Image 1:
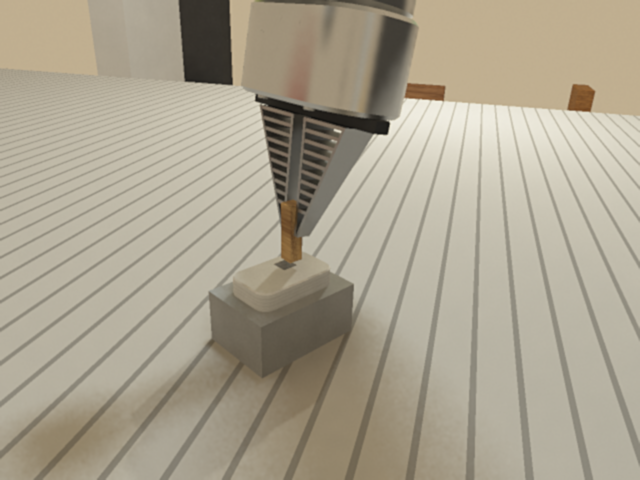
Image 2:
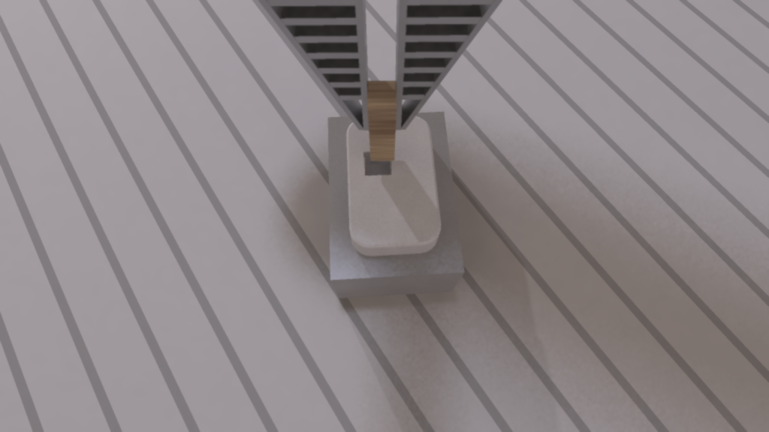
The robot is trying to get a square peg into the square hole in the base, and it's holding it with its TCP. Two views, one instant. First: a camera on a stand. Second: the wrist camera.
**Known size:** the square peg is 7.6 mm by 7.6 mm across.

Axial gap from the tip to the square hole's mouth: 3.0 mm
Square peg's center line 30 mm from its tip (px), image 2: x=381, y=93
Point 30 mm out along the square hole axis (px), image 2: x=376, y=109
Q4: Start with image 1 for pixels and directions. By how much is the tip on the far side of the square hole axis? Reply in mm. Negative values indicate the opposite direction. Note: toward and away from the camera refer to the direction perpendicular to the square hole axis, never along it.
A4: 0.5
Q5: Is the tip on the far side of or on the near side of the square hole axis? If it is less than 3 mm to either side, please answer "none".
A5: none
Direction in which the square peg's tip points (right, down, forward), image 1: [-0.03, 0.91, 0.42]
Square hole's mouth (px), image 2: x=377, y=163
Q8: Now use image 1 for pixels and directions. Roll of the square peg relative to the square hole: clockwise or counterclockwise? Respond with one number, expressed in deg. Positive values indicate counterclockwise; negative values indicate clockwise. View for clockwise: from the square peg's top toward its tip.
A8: -2.8
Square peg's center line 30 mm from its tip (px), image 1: x=291, y=204
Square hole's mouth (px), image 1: x=285, y=264
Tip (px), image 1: x=291, y=259
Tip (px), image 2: x=382, y=150
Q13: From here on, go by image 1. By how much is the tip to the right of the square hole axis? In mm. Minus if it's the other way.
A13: 3.2
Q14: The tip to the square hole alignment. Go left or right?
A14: Left
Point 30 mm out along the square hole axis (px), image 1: x=285, y=210
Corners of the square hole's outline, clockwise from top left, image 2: x=363, y=152, x=390, y=150, x=391, y=174, x=365, y=175
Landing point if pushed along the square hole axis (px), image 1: x=291, y=264
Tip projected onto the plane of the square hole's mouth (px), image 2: x=382, y=155
